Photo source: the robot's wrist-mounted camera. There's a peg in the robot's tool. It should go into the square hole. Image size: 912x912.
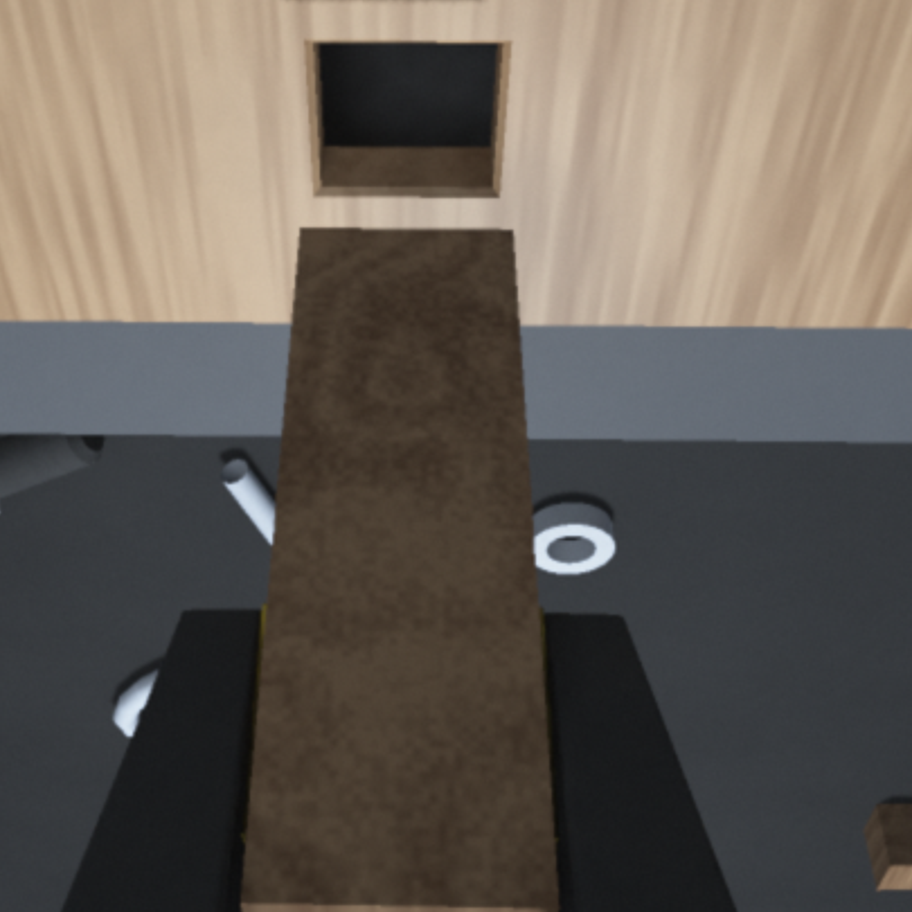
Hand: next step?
It's lined up and straight, so guide it straight in.
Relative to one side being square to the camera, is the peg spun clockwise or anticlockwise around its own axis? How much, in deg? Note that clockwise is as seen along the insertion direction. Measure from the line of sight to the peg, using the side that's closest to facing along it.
0°
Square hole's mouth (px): (407, 122)
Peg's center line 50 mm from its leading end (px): (400, 831)
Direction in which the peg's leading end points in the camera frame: [0.02, -0.74, 0.67]
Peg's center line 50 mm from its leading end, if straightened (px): (401, 831)
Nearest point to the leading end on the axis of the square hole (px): (405, 301)
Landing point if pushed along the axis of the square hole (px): (407, 124)
